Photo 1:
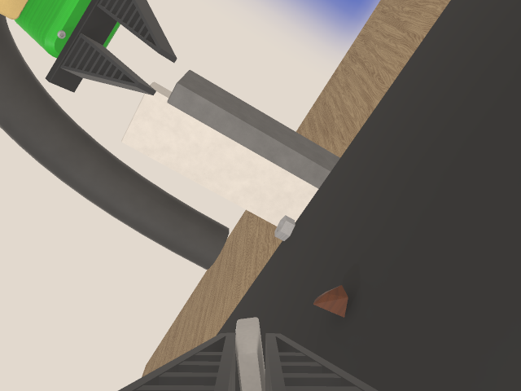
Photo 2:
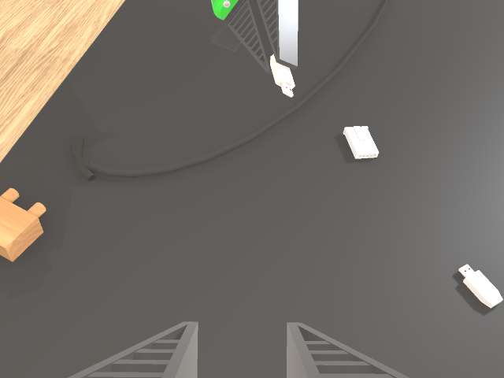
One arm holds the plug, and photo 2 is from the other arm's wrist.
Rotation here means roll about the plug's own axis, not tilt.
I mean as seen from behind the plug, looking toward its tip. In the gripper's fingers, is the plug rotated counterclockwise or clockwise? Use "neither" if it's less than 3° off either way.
Counterclockwise
